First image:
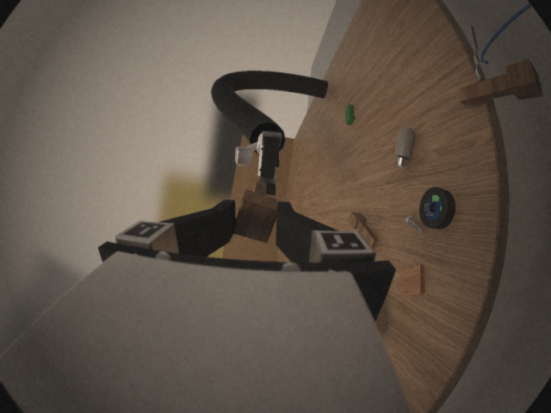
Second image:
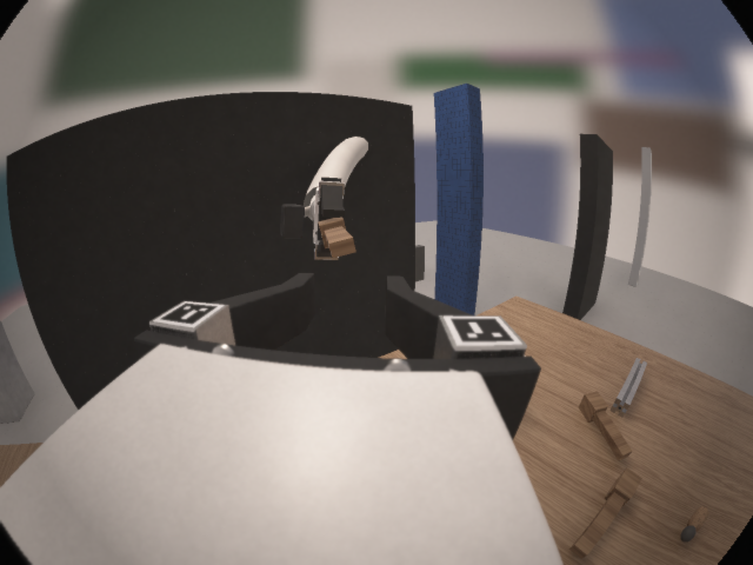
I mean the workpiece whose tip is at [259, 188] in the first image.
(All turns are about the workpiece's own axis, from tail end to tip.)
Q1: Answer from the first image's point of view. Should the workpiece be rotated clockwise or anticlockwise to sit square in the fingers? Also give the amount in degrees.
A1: anticlockwise, 17°

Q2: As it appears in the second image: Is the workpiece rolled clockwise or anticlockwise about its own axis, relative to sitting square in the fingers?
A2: anticlockwise

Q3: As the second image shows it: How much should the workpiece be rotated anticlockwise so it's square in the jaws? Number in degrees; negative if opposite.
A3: -17
